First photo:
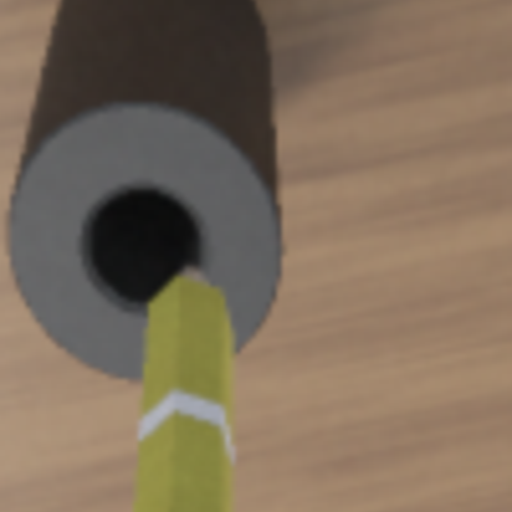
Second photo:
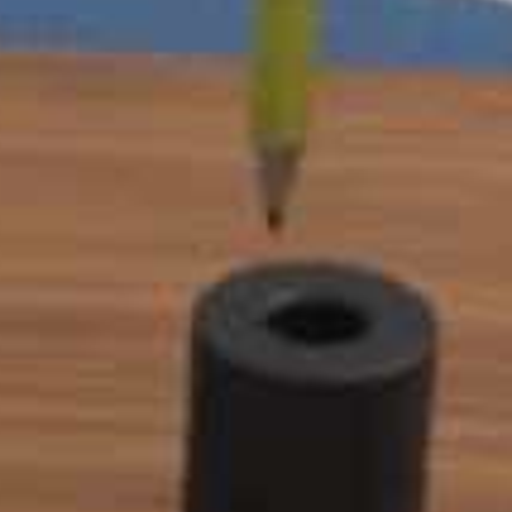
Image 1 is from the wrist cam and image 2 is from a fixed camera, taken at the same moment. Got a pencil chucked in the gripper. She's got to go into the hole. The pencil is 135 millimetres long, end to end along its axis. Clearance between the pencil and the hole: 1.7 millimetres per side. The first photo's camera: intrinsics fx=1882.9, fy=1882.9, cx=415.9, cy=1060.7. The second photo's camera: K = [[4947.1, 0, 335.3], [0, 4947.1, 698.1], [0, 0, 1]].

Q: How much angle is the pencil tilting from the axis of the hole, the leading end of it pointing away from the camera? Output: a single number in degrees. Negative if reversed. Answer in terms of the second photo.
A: 0.0

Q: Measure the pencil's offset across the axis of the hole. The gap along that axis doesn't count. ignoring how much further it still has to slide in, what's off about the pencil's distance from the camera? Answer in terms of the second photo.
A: it's too close

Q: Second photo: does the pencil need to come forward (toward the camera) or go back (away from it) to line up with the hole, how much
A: back, 1.2 mm
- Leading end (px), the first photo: x=192, y=268
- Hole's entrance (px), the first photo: x=146, y=250
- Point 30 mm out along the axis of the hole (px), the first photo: x=135, y=380
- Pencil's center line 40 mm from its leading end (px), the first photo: x=186, y=464
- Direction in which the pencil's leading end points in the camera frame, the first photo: [-0.08, -0.68, 0.73]
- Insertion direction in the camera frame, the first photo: [-0.08, -0.68, 0.73]
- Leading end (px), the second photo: x=273, y=232
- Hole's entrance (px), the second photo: x=315, y=317
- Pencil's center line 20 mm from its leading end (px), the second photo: x=284, y=57
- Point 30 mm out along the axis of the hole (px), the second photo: x=332, y=57
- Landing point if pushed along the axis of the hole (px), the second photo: x=268, y=319
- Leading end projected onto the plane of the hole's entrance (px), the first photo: x=193, y=228
